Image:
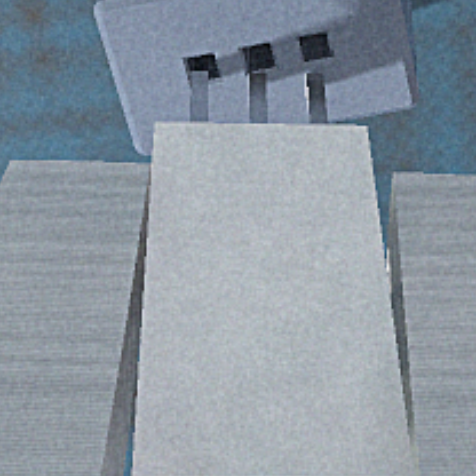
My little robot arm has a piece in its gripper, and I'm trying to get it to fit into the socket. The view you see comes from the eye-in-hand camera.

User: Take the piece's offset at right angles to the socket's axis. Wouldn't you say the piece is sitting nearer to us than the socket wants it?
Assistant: No

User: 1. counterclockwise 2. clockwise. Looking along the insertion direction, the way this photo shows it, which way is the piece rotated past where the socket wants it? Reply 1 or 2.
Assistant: 2

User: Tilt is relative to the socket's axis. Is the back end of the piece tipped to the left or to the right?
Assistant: right

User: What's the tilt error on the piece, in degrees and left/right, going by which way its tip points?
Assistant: 2.3° left
